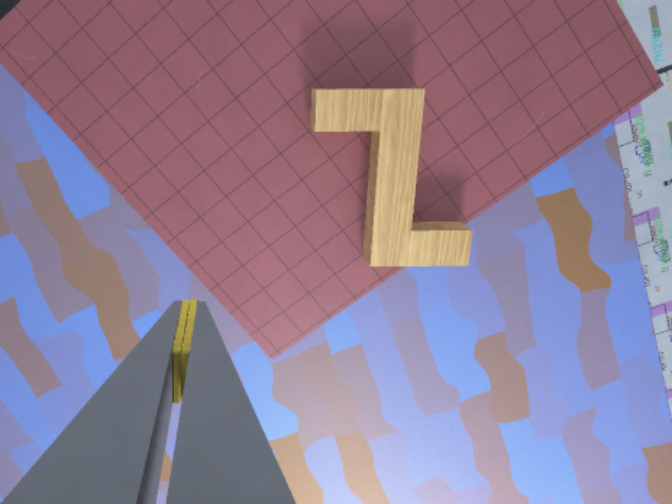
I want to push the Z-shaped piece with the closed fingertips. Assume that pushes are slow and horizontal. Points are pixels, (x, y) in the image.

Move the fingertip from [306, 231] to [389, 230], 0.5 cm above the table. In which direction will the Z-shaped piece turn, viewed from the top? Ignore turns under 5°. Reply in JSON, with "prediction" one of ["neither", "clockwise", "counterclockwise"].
{"prediction": "counterclockwise"}
